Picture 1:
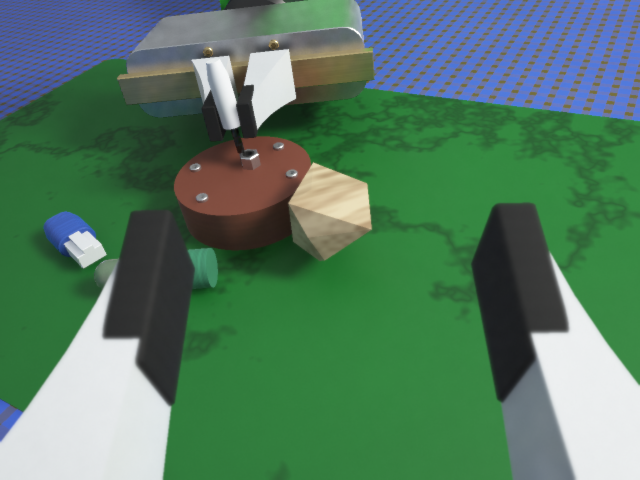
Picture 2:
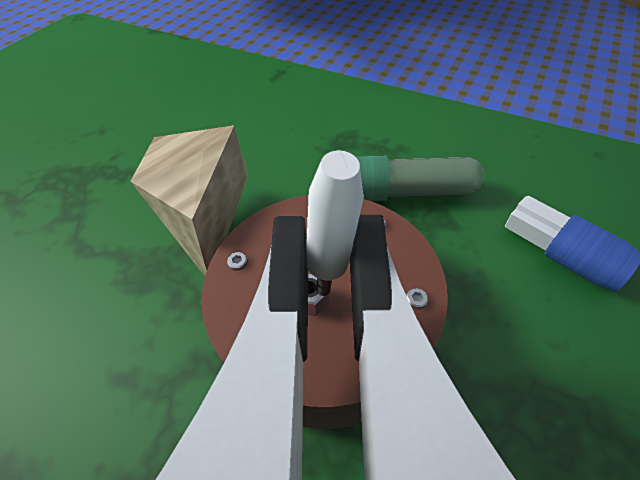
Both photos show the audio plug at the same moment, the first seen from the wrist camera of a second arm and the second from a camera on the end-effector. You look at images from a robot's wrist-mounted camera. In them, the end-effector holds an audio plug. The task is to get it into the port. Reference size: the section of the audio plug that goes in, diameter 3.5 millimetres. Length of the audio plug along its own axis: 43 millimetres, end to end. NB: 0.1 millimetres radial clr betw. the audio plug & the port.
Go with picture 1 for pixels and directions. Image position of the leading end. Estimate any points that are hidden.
(241, 152)
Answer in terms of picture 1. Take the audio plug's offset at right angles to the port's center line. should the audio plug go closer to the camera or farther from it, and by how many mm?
closer to the camera, 2 mm
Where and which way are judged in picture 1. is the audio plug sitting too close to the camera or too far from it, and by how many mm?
too far from the camera, 2 mm
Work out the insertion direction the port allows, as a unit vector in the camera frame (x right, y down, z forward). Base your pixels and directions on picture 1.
[0.12, 0.75, 0.65]
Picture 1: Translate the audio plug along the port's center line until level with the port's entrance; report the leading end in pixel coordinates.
(241, 153)
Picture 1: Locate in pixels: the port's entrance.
(248, 153)
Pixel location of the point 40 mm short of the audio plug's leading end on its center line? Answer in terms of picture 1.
(215, 68)
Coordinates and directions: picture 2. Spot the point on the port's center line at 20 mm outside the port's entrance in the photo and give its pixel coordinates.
(304, 236)
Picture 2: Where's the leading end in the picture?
(323, 290)
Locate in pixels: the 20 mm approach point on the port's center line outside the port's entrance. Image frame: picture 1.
(239, 114)
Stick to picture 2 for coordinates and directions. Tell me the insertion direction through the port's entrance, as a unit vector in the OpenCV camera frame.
[0.03, 0.61, 0.79]
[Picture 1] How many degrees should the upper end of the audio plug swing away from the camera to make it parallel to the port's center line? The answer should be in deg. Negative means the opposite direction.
-6
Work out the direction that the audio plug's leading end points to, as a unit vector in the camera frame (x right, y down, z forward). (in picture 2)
[-0.05, 0.54, 0.84]
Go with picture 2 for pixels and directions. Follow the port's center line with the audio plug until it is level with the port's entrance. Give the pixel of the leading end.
(323, 290)
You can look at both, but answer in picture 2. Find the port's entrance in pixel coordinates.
(309, 287)
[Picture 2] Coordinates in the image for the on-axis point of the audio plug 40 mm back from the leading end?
(338, 179)
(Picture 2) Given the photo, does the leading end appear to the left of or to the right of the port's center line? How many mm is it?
right, 3 mm
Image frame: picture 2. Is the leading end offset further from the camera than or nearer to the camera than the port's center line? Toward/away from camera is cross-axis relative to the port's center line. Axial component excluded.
nearer
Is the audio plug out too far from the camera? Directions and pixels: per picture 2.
No
